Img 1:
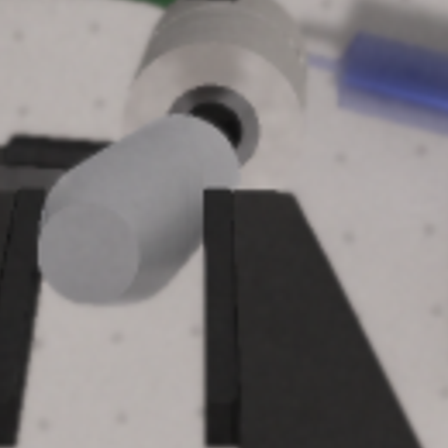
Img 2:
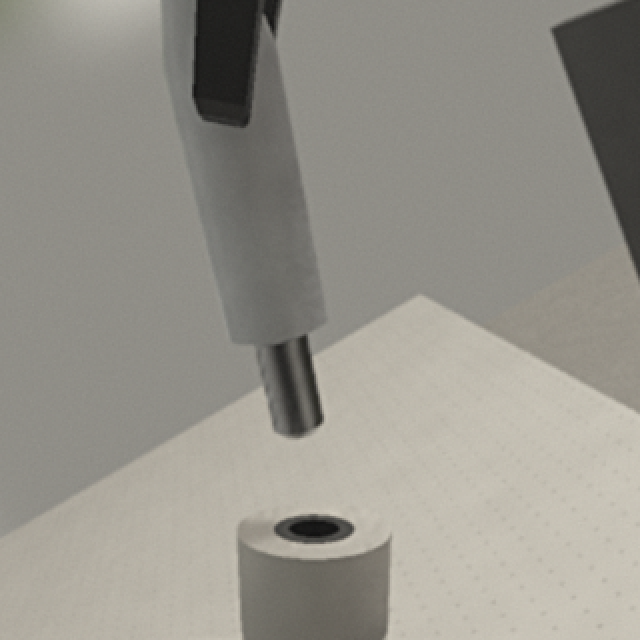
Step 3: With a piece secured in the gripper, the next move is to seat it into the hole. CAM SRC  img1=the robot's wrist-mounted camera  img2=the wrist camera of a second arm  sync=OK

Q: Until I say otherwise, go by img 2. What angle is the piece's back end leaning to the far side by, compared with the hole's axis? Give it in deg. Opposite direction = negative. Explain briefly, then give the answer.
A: If it were straight, the piece would be seen about 75° from end-on
It's seen about 69° from end-on
Its back end leans 75 - 69 = 6° to the near side, so its tip points to the far side
Answer: -6
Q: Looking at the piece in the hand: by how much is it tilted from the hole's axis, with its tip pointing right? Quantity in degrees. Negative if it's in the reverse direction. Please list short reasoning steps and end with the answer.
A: Tip at (300, 431)
20 mm back along its center line: (257, 232)
If it were straight, that would be at (298, 225)
The difference has a component of 40.5 px left
At about 10.55 px/mm, that's 40.5 / 10.55 = 3.8 mm
Its back end leans asin(3.8 / 20) = 11° that way, so its tip points right
Answer: 11
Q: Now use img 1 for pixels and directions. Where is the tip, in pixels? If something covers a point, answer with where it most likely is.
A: (202, 156)
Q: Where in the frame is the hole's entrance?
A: (211, 130)
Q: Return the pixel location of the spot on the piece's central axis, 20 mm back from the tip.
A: (155, 196)
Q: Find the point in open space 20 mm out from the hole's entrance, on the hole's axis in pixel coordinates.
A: (194, 210)
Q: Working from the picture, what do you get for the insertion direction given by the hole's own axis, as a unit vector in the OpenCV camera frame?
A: [0.09, -0.34, 0.93]
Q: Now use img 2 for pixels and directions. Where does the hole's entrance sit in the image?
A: (314, 528)
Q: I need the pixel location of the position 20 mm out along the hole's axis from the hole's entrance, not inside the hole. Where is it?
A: (313, 343)
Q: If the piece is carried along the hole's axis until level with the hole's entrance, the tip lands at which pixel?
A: (301, 529)
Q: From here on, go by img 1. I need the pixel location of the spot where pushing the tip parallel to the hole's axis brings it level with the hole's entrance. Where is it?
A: (211, 116)
